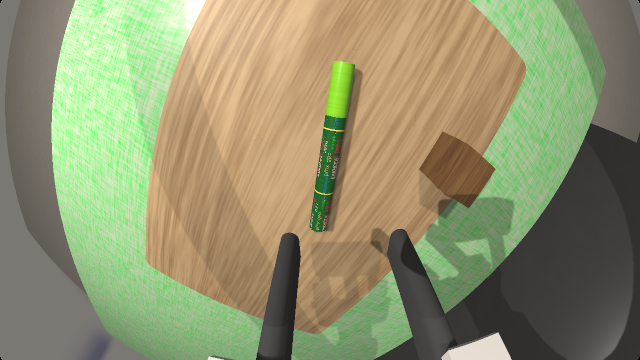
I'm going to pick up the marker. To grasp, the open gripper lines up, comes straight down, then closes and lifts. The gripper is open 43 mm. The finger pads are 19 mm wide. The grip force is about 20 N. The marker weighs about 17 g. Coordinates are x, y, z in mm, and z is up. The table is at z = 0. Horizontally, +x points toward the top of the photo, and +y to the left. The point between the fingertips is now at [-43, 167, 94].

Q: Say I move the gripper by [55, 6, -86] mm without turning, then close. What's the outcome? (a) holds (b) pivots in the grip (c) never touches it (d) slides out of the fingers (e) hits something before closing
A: a

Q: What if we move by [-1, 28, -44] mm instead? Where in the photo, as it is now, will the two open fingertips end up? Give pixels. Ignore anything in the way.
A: [263, 203] and [328, 202]

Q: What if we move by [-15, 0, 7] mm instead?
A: [300, 277] and [386, 274]

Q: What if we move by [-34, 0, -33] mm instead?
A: [306, 252] and [368, 250]

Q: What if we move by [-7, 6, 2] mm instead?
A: [288, 259] and [375, 257]

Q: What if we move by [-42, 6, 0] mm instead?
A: [294, 297] and [366, 295]

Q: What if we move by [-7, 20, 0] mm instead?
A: [262, 255] and [347, 255]

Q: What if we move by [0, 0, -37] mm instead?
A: [304, 207] and [373, 205]

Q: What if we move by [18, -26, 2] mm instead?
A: [356, 218] and [444, 212]
